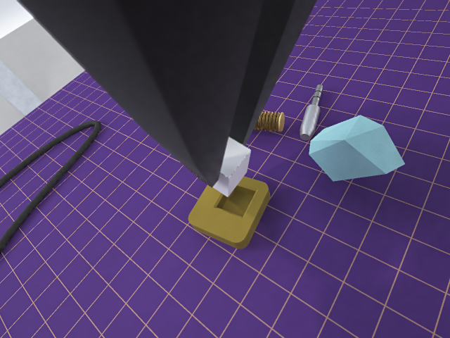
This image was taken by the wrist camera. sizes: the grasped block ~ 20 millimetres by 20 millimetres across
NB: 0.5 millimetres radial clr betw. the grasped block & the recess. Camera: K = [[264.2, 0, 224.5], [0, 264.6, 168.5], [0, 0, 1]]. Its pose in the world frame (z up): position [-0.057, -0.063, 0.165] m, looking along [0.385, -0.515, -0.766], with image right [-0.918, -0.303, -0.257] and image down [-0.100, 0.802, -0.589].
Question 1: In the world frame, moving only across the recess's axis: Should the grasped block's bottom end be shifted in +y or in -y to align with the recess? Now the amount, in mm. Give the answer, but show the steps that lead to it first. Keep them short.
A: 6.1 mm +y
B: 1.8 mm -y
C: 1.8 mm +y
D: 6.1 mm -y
Move right ≈ 0.9 mm, along [-0.79, -0.61, 0.00]
Move away from the camera ≈ 1.6 mm, along [0.61, -0.79, 0.00]
y: 0.9 × -0.61 + 1.6 × -0.79 = -1.8 mm
Final answer: B
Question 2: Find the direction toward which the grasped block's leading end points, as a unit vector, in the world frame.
[0.31, -0.10, -0.95]
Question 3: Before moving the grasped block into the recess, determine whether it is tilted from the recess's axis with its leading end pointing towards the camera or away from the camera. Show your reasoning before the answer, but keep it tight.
Leading end at (223, 175)
20 mm back along its center line: (224, 159)
If it were straight, that would be at (214, 154)
The difference has a component of 7.4 px towards the camera
At about 1.36 px/mm, that's 7.4 / 1.36 = 5.4 mm
Its rear end leans asin(5.4 / 20) = 16° that way, so its leading end points away from the camera
Final answer: away
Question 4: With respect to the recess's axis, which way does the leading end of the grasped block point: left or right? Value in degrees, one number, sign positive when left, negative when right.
11
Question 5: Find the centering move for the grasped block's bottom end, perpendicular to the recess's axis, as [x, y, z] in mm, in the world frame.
[0.2, -1.8, 0.0]
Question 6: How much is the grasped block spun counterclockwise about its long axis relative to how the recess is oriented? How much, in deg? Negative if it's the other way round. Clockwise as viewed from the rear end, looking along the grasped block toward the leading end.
-8
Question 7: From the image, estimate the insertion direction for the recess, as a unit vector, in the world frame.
[0.00, 0.00, -1.00]
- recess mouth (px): (235, 198)
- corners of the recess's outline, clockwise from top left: (229, 182), (255, 190), (242, 216), (215, 206)
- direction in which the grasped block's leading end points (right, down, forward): [-0.01, 0.44, 0.90]
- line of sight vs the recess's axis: 33 deg
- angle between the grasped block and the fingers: 1 deg
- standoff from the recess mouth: 30.1 mm
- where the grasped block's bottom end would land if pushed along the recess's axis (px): (235, 200)
